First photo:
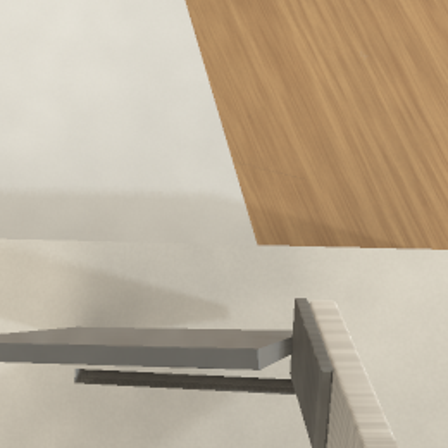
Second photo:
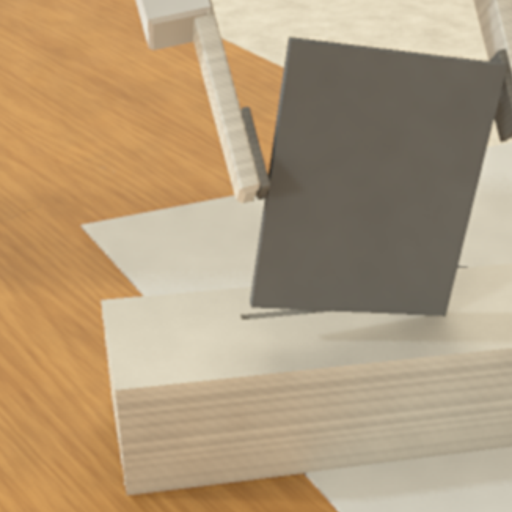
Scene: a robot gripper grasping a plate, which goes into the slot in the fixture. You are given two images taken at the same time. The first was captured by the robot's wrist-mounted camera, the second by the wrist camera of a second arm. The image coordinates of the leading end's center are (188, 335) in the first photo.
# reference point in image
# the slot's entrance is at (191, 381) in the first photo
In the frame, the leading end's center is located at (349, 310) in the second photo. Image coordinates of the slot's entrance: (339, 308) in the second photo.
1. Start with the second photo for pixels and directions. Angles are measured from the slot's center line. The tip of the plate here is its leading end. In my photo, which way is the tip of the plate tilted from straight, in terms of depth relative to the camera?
Toward the camera
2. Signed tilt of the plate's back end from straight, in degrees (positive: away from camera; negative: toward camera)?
+2°
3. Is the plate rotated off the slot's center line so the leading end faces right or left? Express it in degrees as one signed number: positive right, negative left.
-9
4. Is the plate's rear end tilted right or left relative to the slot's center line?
right
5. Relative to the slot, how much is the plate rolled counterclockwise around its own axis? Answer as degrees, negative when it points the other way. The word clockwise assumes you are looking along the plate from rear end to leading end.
+2
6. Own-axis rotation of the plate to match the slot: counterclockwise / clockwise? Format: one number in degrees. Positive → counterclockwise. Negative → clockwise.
-2
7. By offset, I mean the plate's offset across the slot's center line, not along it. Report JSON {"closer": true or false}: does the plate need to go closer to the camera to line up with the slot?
{"closer": false}
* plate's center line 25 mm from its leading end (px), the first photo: (158, 340)
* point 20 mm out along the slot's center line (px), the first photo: (184, 392)
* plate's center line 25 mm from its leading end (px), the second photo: (366, 224)
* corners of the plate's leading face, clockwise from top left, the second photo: (249, 303), (442, 311), (445, 316), (251, 308)
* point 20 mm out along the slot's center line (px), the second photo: (340, 241)
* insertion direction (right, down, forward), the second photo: [-0.03, 0.82, 0.57]
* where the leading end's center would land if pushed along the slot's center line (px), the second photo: (349, 325)
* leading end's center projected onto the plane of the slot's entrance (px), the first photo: (189, 334)
